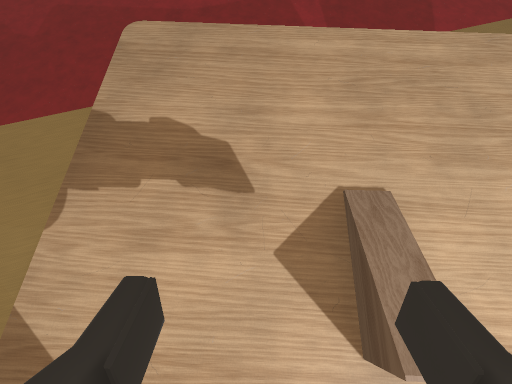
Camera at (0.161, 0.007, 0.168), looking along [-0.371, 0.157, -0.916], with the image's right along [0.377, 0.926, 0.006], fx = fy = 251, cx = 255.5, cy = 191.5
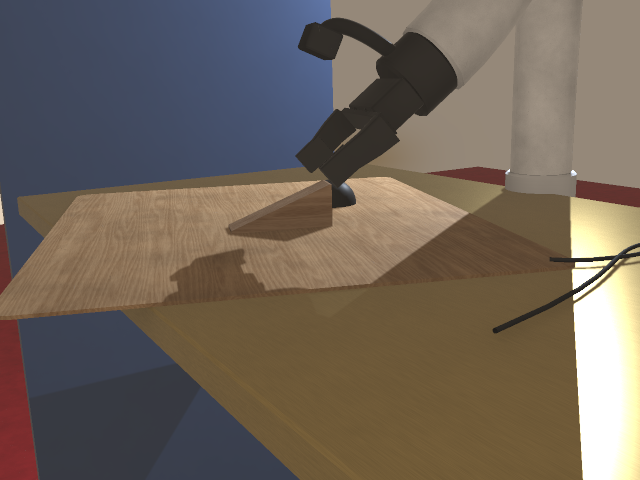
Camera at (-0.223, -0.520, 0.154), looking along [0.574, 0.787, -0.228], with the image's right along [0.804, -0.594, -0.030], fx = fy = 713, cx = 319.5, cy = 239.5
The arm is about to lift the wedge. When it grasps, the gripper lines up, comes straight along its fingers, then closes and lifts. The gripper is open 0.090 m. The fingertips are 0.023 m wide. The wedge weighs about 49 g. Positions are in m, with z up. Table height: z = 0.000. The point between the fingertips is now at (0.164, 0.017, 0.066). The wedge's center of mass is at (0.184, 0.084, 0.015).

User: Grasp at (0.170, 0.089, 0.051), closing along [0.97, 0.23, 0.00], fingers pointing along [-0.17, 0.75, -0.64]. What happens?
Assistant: The fingers miss it, and close on air.
